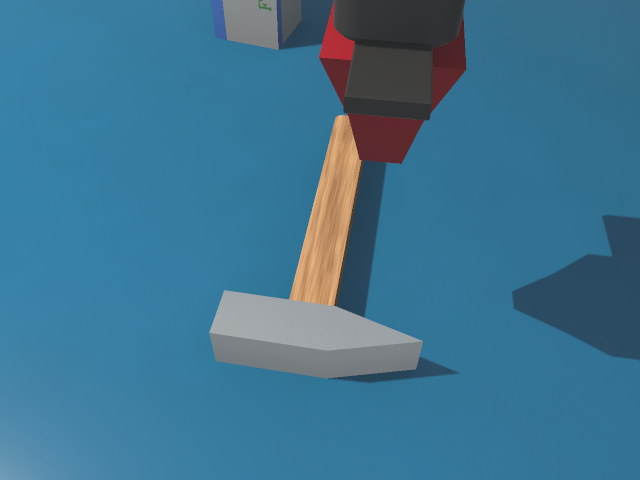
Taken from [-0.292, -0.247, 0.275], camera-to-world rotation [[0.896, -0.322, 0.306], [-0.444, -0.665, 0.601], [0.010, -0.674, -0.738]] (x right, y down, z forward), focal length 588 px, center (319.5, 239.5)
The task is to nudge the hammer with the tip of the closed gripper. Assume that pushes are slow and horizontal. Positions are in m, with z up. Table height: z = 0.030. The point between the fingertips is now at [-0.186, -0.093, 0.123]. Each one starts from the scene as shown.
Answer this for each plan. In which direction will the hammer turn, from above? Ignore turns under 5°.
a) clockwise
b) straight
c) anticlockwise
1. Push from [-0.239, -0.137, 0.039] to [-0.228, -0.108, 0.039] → b
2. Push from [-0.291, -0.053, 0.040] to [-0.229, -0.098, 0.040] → b
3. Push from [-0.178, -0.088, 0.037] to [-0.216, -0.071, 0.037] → c
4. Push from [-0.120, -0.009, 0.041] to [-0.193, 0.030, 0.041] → c
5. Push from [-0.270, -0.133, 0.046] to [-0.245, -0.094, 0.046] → a
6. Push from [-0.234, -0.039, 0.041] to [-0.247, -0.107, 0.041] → c
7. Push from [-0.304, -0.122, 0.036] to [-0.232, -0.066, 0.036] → a
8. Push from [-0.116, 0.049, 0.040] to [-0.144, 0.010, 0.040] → b
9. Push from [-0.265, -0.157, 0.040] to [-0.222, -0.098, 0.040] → b
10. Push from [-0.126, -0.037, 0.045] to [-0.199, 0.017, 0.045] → c
